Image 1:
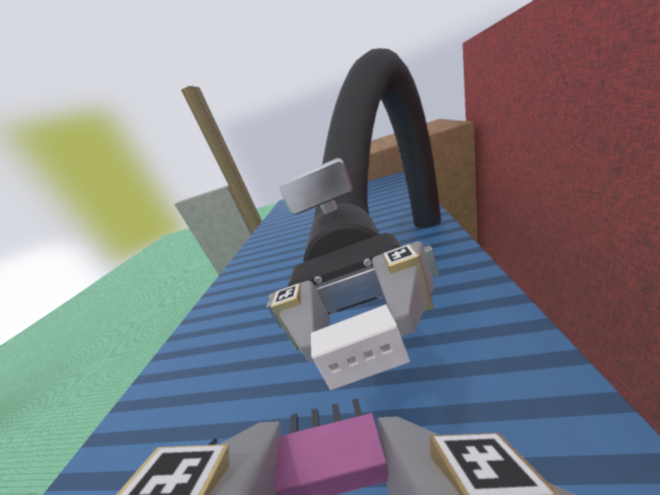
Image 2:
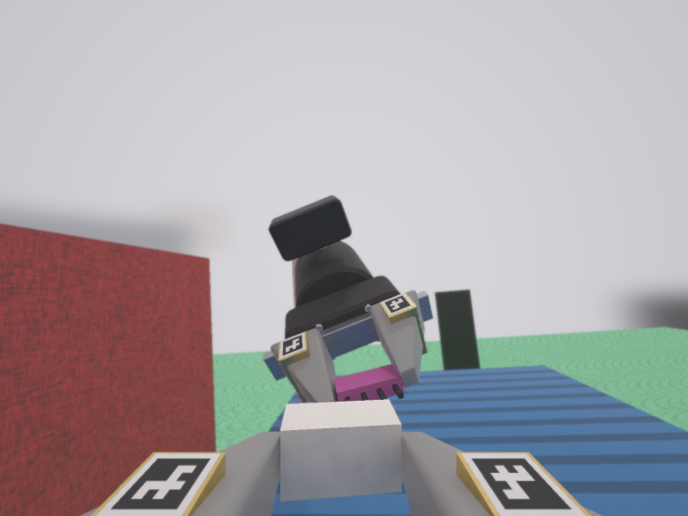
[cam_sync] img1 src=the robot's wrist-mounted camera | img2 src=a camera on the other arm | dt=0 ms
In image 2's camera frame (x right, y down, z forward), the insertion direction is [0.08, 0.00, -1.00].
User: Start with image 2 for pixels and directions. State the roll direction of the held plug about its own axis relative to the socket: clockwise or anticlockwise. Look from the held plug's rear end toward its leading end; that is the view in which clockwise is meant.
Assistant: Clockwise
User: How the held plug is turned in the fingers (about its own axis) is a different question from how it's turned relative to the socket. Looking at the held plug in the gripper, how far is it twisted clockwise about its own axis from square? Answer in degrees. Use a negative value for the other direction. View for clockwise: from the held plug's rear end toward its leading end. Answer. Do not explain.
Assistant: -10.0
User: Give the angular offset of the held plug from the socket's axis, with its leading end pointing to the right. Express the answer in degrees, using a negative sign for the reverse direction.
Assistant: +2.6
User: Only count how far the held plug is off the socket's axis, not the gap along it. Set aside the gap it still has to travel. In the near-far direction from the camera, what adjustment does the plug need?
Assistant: Move it nearer the camera.
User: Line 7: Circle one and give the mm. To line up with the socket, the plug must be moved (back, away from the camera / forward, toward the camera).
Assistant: Forward, toward the camera, 5 mm
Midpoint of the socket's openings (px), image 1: (360, 358)
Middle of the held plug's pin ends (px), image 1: (325, 408)
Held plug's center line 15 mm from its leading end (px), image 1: (329, 451)
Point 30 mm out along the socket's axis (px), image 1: (377, 428)
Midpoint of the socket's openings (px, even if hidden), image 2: (339, 426)
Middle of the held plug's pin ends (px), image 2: (376, 402)
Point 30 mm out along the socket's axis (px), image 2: (334, 388)
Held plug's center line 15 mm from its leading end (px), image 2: (368, 387)
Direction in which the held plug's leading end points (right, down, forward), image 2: [0.13, -0.01, -0.99]
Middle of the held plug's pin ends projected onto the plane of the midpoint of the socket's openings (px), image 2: (385, 425)
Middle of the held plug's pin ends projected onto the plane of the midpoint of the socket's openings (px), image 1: (323, 373)
